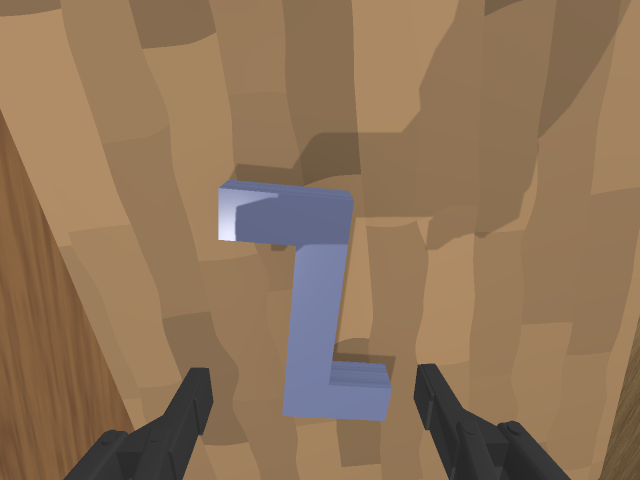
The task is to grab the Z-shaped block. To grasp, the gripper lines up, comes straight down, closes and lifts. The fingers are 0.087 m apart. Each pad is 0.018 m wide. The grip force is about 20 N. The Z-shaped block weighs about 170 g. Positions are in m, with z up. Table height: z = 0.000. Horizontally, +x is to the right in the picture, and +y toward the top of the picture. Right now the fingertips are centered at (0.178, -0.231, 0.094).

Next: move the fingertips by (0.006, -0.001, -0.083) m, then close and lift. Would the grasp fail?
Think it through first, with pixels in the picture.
Open fingertips: (254, 291) and (386, 289)
Their height above the table: 0.011 m
Way in: clear.
The fingers overlap it by 0.014 m from their tips.
Width at the pads: 0.031 m
Once gripped, the pads press on it about 5° from head-on.
Weight: about 170 g
Center of mass: (313, 310), 0.014 m horizontally from the middle of where it's gripped
The pads can hold that.
Answer: No
